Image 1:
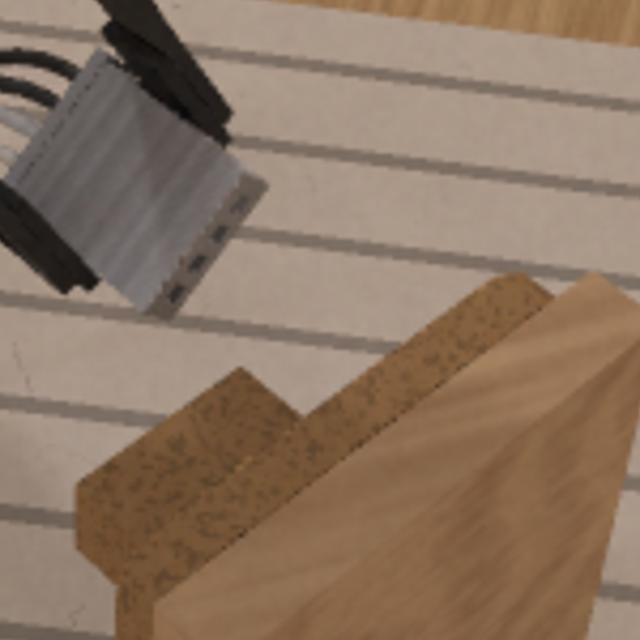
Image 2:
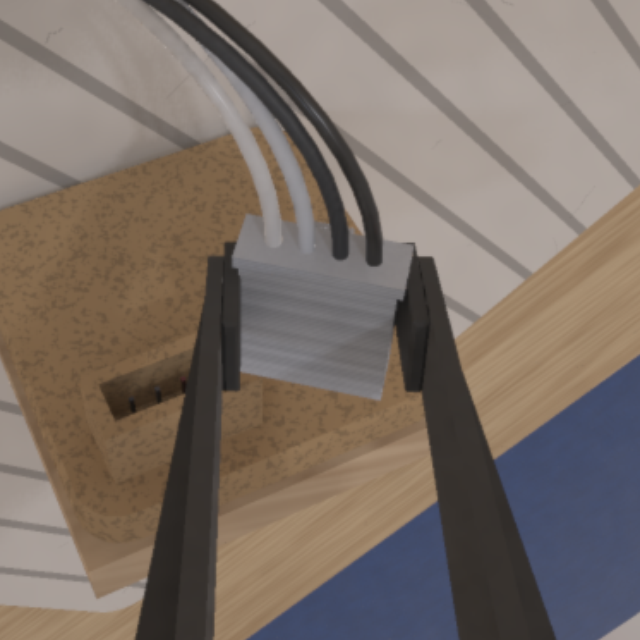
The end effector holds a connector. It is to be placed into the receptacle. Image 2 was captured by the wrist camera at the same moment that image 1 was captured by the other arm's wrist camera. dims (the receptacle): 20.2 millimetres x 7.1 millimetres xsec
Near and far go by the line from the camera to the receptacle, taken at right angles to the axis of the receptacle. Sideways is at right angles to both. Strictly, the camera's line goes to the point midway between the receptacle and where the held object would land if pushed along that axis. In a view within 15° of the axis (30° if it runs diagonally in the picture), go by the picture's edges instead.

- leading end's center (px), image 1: (208, 248)
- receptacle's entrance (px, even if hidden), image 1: (158, 456)
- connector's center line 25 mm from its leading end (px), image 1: (63, 131)
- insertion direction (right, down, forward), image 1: [0.71, 0.57, -0.41]
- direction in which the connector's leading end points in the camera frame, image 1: [0.71, 0.57, -0.42]
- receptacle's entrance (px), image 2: (169, 378)
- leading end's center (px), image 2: (314, 367)
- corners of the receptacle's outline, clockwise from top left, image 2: (98, 384), (221, 337), (240, 371), (114, 421)
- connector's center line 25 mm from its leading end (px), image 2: (323, 253)
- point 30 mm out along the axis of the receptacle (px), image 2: (154, 250)
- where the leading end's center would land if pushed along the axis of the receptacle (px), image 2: (312, 407)
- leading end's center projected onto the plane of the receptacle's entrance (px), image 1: (272, 300)
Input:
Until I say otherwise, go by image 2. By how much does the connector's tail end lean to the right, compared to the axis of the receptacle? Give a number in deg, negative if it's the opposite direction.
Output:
0.3
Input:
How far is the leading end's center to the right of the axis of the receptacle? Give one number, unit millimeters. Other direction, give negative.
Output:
21.0
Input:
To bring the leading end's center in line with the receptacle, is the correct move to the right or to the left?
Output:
left
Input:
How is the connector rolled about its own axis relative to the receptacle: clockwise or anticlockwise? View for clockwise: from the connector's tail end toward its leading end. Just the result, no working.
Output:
clockwise
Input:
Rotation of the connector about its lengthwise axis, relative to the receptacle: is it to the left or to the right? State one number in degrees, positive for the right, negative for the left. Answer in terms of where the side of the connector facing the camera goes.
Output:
-38.8
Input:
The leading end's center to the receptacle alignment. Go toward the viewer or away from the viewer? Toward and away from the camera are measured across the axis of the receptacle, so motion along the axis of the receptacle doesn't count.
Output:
away
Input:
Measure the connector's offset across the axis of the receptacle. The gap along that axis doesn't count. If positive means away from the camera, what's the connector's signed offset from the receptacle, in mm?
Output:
-5.9 mm
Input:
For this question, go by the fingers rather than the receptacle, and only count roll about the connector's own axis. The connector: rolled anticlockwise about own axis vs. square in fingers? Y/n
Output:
no
